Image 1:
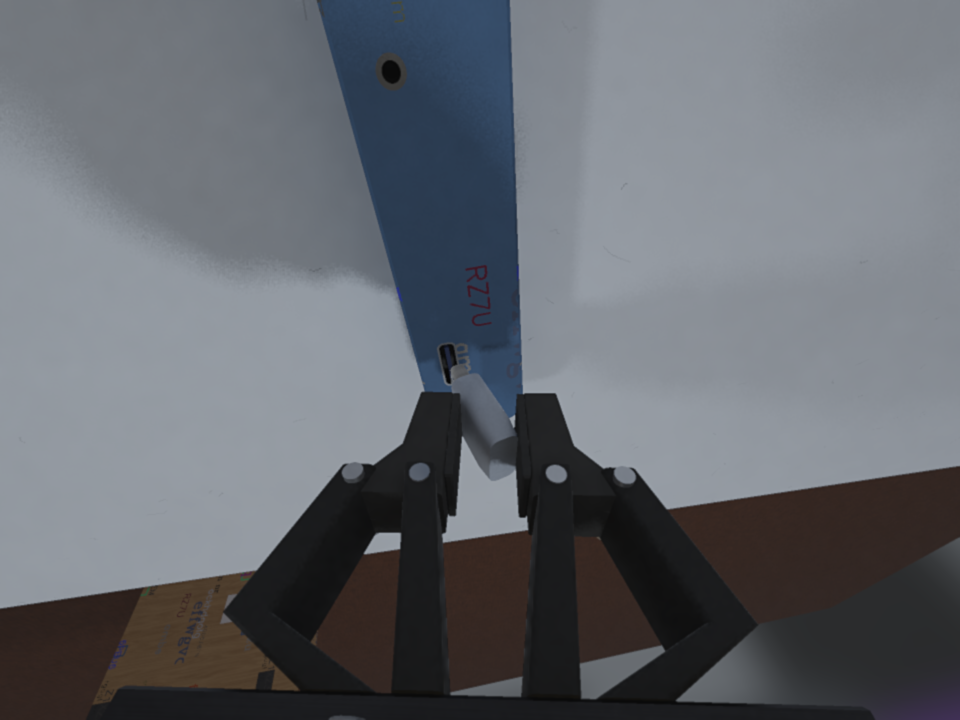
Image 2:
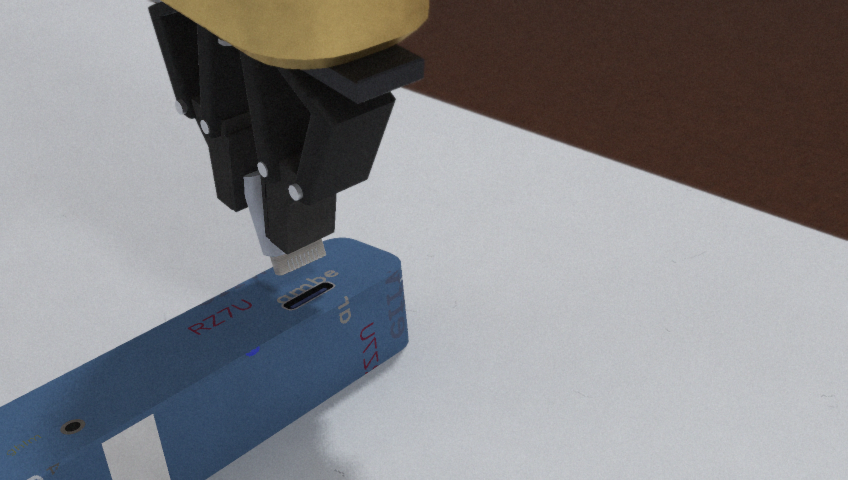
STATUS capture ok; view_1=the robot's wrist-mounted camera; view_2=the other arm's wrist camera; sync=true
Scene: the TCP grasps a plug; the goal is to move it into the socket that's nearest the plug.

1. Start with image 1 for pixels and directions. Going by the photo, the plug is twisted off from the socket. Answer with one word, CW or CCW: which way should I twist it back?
CCW
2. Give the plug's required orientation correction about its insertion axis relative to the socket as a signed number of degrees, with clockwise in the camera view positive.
-5°
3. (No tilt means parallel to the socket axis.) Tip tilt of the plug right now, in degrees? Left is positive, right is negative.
+15°
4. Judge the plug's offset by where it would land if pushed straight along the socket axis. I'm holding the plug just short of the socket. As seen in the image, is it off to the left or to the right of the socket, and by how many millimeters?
To the right, 1.4 mm
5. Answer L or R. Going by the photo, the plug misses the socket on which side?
R
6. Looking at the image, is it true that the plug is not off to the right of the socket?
No
